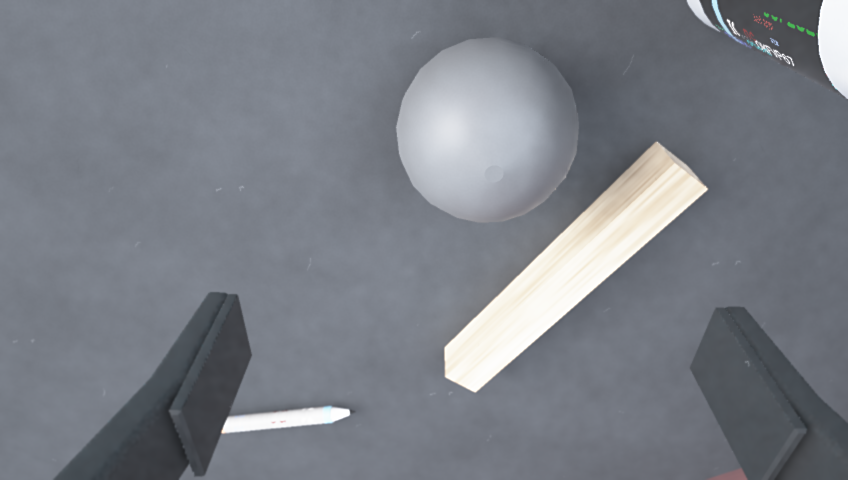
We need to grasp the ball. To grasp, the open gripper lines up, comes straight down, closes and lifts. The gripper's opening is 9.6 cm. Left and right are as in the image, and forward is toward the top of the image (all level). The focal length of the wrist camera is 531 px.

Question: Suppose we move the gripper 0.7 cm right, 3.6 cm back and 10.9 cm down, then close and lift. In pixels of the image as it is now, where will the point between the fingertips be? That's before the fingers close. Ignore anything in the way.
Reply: (470, 211)

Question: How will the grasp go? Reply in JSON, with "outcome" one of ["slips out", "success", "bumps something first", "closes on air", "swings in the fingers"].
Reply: {"outcome": "slips out"}

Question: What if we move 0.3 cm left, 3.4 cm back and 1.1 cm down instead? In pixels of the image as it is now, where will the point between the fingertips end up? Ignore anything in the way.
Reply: (452, 396)

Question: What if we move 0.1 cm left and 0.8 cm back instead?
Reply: (465, 358)

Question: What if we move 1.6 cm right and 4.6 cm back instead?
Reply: (525, 462)

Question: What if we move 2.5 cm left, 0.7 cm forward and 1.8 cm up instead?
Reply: (338, 373)

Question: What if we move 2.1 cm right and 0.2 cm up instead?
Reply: (573, 341)

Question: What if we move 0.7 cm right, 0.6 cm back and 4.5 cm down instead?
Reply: (488, 235)
